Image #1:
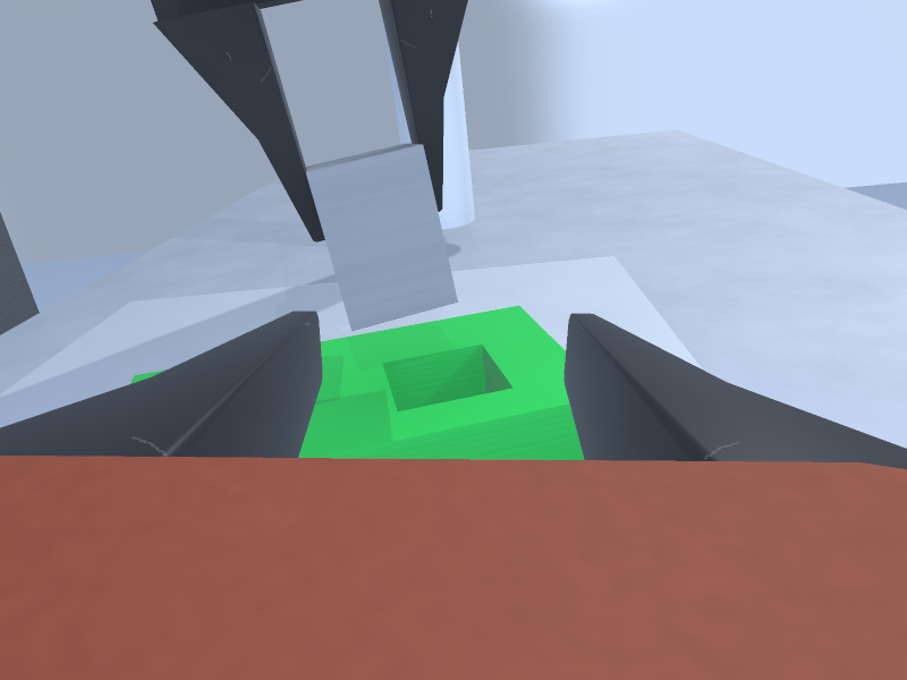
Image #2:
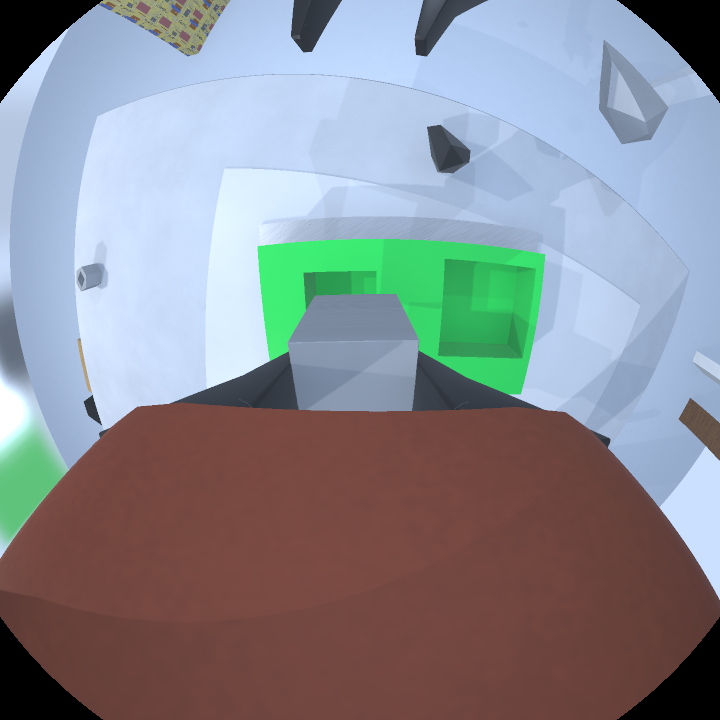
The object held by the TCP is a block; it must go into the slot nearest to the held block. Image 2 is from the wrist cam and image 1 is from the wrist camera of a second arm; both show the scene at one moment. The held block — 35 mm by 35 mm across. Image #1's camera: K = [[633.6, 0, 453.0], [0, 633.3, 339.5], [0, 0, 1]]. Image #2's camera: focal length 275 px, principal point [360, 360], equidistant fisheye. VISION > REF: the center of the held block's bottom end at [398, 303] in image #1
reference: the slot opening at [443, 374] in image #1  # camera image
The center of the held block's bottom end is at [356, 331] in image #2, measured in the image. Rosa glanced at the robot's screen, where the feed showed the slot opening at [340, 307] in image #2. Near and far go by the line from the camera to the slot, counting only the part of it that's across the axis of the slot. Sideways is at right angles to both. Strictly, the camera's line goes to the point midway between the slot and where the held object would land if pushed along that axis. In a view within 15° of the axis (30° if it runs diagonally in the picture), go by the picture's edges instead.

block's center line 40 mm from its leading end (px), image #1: [368, 186]
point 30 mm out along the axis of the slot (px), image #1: [434, 295]
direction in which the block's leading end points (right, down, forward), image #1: [0.21, 0.92, 0.34]
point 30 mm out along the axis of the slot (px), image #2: [329, 322]
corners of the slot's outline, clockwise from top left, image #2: [303, 272], [376, 271], [376, 341], [308, 340]
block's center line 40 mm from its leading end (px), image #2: [355, 378]
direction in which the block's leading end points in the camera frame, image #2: [0.00, -0.47, 0.88]
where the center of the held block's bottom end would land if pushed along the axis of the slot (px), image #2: [362, 316]
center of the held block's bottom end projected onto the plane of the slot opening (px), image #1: [408, 375]
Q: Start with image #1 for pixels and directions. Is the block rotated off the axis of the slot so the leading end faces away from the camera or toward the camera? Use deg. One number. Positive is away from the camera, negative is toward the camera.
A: -3
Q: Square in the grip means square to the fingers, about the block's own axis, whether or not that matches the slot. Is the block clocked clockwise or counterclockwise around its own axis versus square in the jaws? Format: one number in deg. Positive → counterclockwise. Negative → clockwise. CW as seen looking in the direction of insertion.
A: +2
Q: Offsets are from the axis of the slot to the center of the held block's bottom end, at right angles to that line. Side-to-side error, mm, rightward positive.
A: -12.4 mm
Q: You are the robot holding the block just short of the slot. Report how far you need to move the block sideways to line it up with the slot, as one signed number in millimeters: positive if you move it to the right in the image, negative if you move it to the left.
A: +12.4 mm
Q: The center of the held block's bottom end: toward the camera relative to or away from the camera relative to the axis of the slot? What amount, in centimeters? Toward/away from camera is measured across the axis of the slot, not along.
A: away, 0.36 cm
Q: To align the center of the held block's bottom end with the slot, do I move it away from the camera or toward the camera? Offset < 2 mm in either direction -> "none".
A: toward
